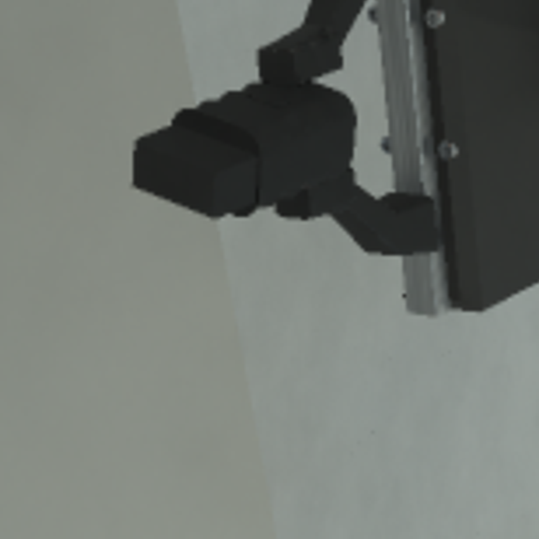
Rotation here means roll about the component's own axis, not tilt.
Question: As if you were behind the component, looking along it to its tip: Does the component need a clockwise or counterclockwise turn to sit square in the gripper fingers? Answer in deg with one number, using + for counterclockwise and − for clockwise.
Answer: -13.3

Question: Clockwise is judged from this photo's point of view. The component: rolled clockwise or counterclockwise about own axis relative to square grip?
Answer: Clockwise

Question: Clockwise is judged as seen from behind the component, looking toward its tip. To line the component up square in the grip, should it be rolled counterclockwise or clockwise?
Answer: Clockwise

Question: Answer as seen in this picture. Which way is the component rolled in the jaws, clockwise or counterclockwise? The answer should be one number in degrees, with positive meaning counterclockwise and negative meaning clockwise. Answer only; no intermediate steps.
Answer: -13.3
